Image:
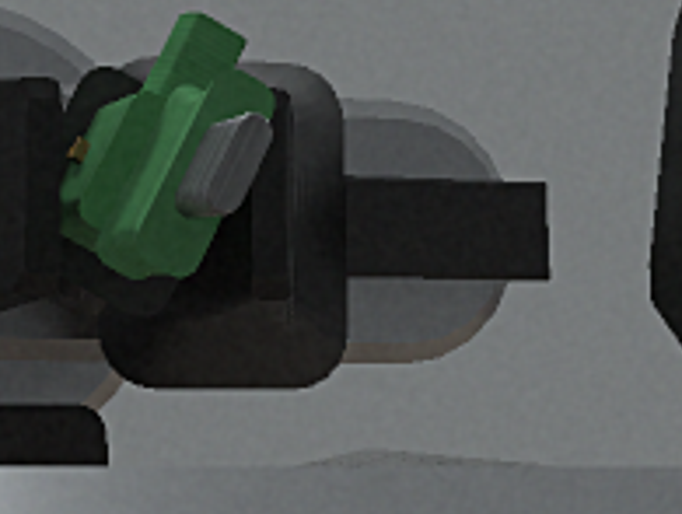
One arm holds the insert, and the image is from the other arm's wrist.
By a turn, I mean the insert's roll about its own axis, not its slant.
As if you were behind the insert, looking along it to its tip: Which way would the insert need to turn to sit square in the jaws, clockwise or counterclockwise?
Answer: Clockwise

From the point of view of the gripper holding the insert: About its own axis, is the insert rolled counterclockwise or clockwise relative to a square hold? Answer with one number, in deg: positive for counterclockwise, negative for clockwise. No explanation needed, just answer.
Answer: 27

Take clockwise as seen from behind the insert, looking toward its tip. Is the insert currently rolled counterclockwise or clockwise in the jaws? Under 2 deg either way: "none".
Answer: Counterclockwise
